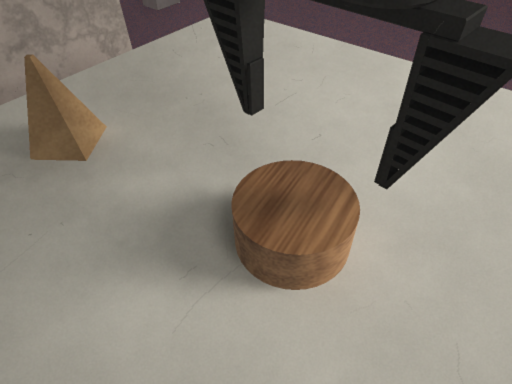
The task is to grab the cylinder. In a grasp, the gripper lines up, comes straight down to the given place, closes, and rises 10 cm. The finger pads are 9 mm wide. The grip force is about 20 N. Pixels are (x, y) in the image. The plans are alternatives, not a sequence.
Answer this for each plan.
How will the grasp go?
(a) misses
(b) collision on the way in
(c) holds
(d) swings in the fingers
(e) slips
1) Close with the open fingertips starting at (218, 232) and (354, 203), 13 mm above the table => c
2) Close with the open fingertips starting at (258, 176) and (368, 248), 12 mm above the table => c
